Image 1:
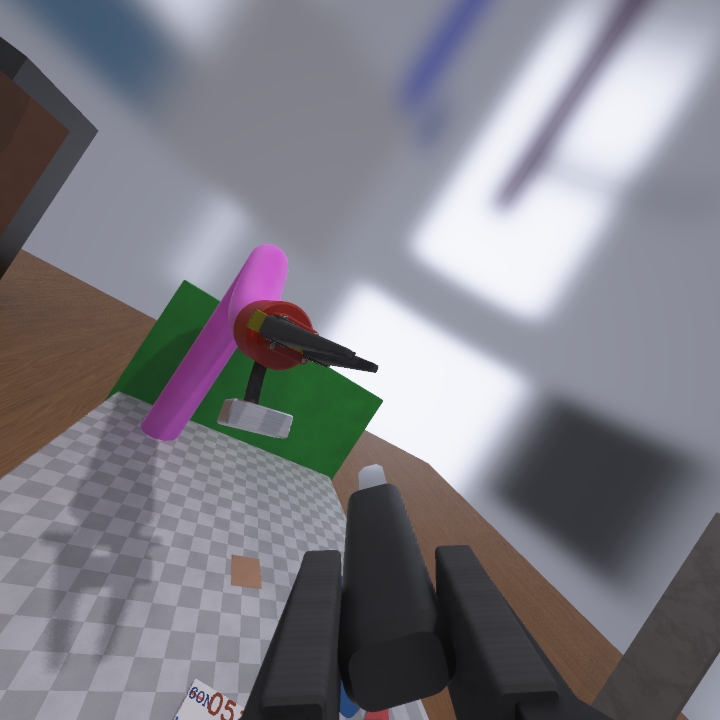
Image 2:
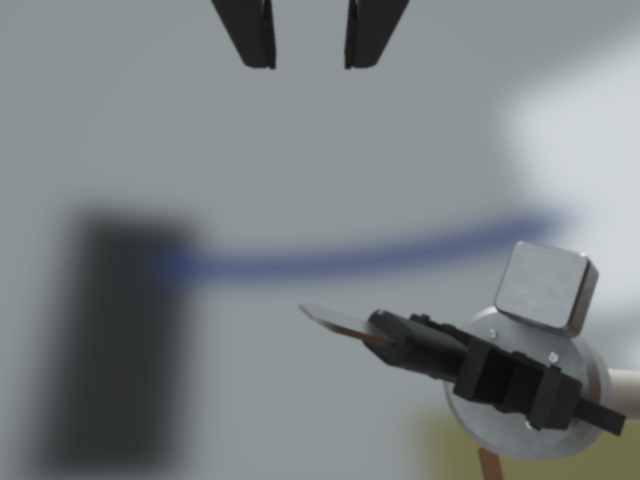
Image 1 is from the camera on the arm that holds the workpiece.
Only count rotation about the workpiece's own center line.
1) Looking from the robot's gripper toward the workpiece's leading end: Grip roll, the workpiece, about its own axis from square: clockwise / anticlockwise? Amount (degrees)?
Anticlockwise, 13°
